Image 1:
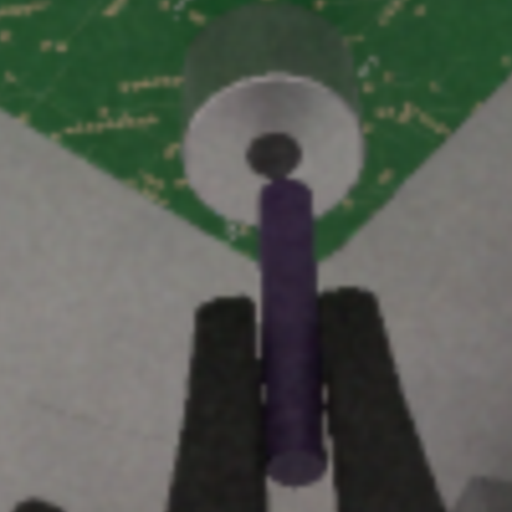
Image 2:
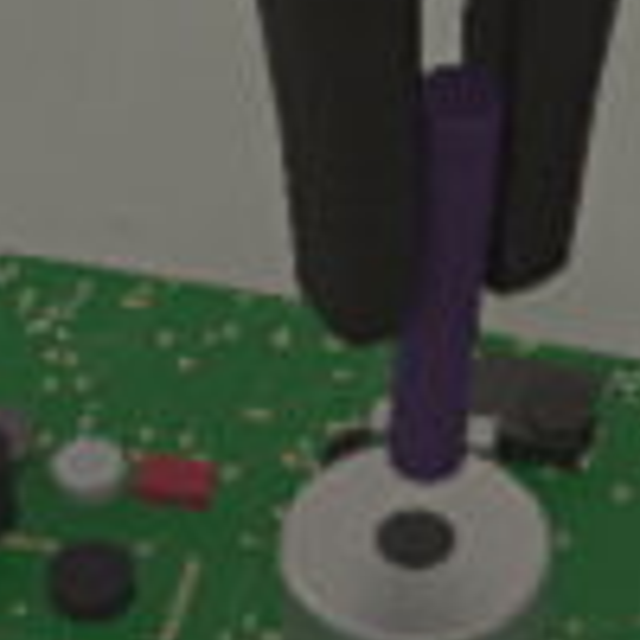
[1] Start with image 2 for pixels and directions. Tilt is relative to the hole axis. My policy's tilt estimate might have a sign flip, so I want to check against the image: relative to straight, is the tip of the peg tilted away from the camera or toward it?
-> The tip is tilted away from the camera.

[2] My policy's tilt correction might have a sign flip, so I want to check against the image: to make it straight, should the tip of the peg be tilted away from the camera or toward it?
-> The tip should be tilted toward the camera.

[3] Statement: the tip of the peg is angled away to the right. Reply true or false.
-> false

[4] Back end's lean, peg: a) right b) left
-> a
